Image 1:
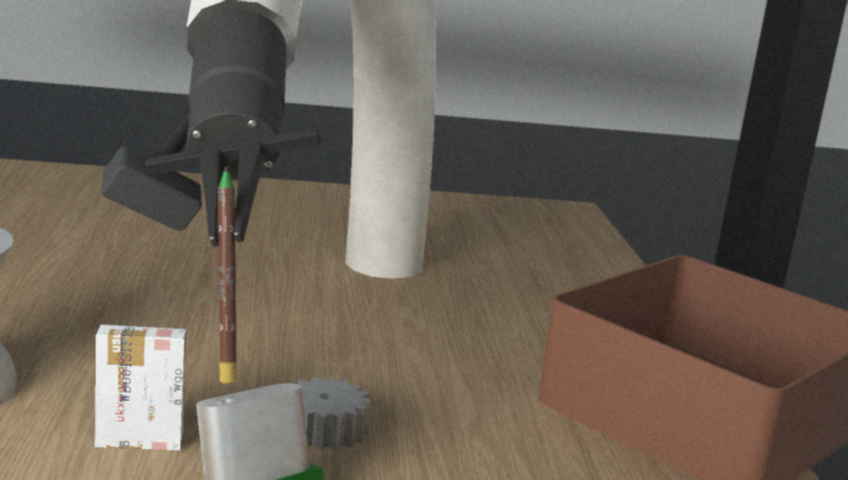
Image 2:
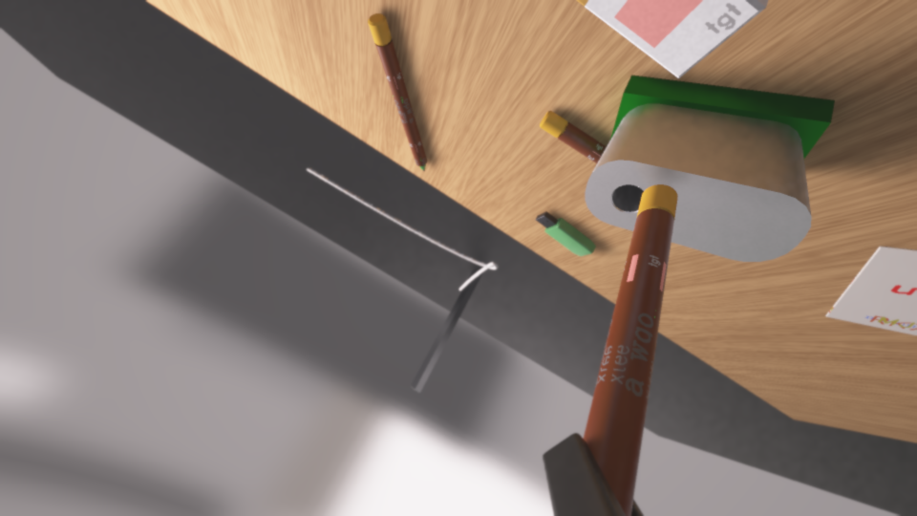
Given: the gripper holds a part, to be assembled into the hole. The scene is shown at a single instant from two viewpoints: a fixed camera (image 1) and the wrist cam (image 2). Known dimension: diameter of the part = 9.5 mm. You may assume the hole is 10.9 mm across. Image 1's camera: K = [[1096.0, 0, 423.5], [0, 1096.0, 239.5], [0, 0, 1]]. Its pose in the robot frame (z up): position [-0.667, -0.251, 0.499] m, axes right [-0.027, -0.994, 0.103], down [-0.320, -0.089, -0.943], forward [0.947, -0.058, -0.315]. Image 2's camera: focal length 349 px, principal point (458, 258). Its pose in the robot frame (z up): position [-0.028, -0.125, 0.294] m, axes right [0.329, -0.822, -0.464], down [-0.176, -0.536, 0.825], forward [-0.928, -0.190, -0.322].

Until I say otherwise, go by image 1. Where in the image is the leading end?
(228, 382)
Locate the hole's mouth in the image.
(224, 400)
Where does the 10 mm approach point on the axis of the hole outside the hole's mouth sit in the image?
(222, 383)
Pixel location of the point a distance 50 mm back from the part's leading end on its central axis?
(227, 294)
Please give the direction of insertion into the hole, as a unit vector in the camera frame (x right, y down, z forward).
[0.09, 0.99, 0.07]
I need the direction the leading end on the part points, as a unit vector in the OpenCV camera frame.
[0.00, 1.00, 0.08]
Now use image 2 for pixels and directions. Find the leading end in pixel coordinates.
(659, 195)
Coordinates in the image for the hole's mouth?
(628, 199)
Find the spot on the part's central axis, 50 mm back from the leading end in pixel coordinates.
(633, 331)
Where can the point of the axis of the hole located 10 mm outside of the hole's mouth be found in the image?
(621, 216)
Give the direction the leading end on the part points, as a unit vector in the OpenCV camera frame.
[0.44, -0.70, 0.56]
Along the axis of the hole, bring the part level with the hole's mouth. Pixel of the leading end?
(664, 181)
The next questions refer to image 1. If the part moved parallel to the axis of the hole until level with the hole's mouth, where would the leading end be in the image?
(229, 396)
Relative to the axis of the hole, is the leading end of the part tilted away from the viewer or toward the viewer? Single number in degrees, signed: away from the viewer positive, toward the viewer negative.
1
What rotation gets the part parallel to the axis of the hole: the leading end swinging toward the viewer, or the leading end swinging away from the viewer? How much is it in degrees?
toward, 1 degree
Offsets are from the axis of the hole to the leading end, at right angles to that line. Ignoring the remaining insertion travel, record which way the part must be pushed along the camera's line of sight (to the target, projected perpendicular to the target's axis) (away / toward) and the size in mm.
Toward, 11.9 mm
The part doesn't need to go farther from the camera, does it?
No, it doesn't.
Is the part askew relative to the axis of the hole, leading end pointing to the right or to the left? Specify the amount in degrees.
left, 5 degrees
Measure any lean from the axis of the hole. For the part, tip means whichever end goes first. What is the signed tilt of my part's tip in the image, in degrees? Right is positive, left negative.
-5°
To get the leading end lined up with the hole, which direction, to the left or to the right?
left
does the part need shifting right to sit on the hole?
no
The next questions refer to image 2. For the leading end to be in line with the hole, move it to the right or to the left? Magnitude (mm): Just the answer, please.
left, 8.2 mm
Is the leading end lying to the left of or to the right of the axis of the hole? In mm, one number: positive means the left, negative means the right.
-8.2
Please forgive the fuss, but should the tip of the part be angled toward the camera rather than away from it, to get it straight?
No
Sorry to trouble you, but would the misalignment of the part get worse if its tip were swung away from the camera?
No
